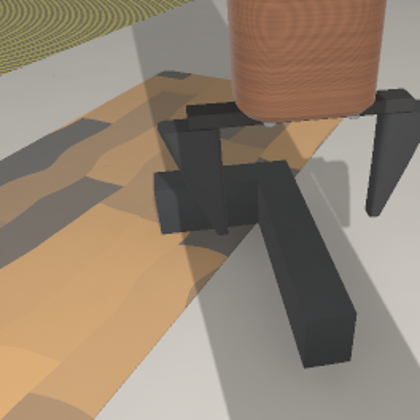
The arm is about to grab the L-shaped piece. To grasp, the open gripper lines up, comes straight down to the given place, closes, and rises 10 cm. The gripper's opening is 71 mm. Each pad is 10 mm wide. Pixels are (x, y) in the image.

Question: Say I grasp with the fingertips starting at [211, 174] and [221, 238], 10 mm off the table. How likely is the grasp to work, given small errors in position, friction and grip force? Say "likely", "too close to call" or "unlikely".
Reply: likely
